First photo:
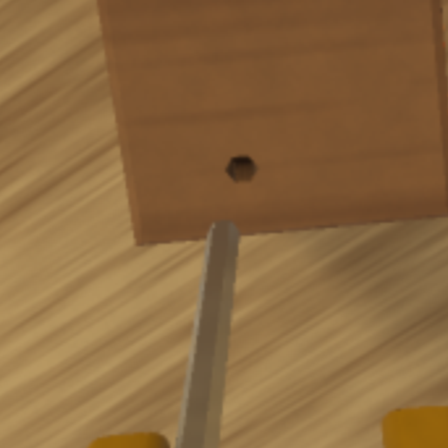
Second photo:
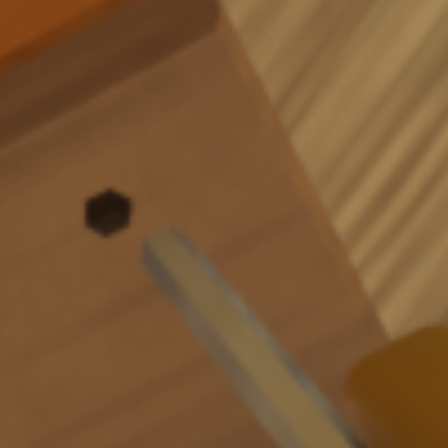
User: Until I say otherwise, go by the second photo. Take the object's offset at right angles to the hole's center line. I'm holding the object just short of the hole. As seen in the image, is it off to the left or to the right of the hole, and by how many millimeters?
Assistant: To the right, 1 mm

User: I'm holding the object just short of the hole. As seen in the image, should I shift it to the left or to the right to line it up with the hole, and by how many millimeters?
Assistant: To the left, 1 mm

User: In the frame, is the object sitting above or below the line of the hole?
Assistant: Above

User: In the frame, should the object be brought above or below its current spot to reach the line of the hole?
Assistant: Below

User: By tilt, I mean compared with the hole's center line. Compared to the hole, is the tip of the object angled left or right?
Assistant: Left.
